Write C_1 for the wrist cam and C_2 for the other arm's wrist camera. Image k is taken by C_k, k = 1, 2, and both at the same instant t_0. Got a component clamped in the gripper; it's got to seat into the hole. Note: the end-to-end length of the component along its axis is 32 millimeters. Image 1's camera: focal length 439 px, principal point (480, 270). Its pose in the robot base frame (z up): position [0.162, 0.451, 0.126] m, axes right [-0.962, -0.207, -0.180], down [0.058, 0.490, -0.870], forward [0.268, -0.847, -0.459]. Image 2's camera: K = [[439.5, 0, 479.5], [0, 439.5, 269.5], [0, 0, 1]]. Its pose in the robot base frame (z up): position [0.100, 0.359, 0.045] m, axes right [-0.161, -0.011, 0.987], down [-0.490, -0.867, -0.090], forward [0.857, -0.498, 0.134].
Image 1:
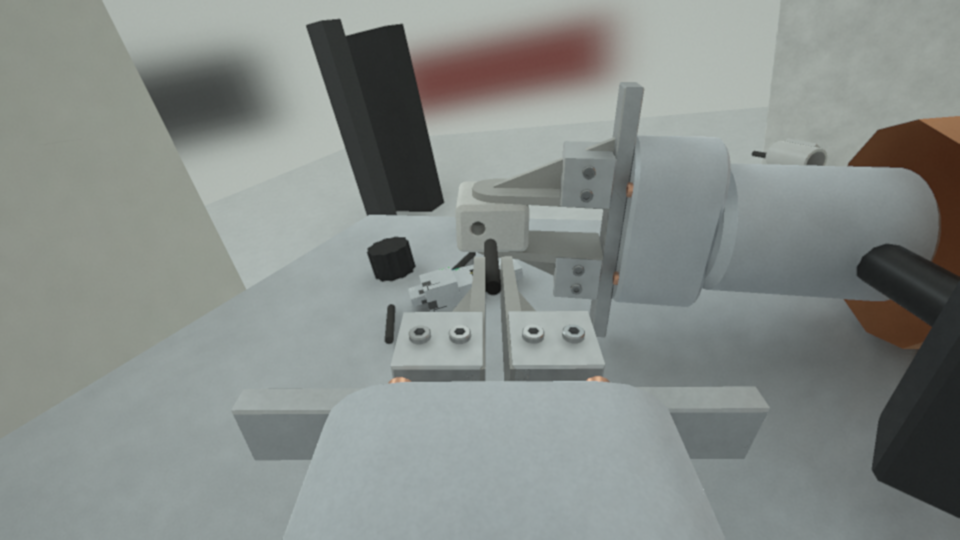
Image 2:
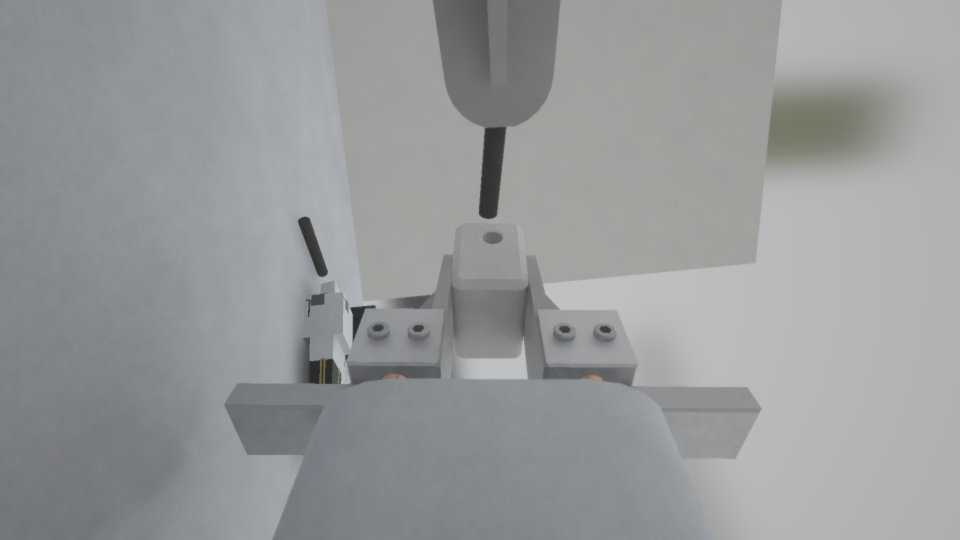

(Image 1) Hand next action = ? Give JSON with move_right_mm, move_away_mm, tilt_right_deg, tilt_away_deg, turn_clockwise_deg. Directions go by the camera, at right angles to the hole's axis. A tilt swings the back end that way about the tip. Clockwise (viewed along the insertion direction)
{"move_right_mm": -4.4, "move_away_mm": -1.3, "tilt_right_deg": -1, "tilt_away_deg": 3, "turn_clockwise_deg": 0}
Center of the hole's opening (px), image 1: (478, 229)
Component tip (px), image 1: (490, 244)
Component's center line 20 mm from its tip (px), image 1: (492, 269)
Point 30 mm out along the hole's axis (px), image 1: (476, 268)
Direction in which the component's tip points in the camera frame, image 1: [0.00, -0.43, 0.90]
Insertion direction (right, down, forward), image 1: [0.01, -0.48, 0.87]
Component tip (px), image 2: (487, 213)
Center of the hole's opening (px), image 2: (492, 236)
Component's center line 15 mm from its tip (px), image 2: (492, 157)
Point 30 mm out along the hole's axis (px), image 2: (495, 129)
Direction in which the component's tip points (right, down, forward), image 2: [-0.06, 0.74, 0.67]
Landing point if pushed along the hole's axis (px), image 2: (487, 246)
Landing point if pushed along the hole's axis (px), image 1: (490, 232)
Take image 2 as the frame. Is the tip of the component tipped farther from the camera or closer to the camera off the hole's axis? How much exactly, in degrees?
1 deg farther
